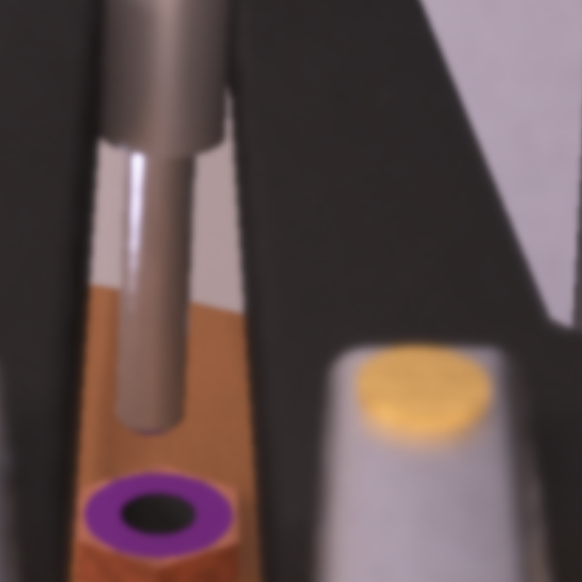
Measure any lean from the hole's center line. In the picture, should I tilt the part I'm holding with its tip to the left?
No
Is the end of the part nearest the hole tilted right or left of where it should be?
left
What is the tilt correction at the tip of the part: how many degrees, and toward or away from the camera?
2.5° away from the camera
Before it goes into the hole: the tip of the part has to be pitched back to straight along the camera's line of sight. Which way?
Away from the lens
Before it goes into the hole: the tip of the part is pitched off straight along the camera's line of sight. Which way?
Toward the lens
